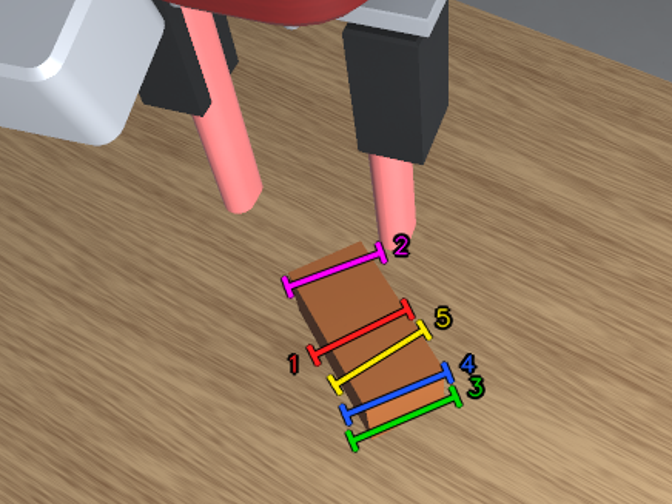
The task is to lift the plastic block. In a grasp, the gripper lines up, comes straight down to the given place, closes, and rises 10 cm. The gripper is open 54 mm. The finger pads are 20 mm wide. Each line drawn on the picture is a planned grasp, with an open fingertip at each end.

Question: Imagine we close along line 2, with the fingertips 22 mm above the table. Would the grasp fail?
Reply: No.
